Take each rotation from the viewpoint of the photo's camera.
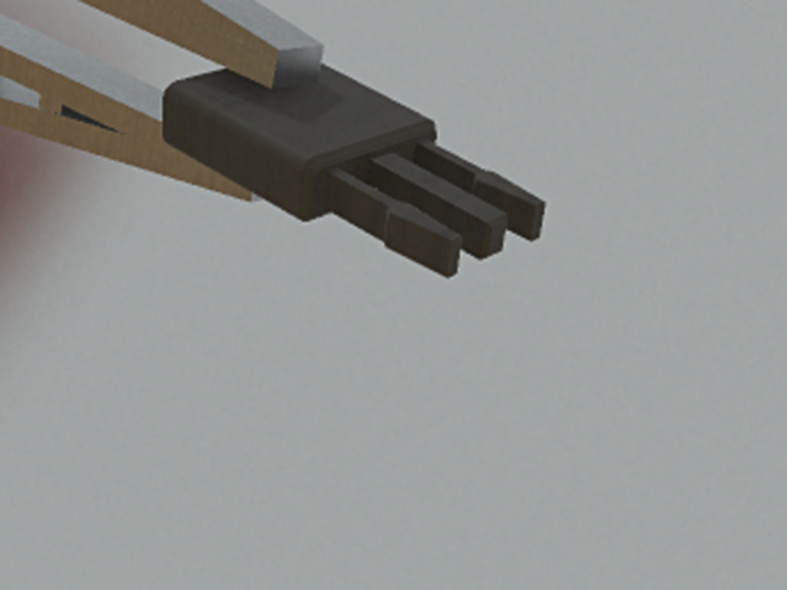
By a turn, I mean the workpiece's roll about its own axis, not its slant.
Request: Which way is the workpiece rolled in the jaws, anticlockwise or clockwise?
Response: anticlockwise
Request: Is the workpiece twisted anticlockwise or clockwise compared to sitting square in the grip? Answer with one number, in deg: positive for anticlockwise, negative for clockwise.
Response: 10
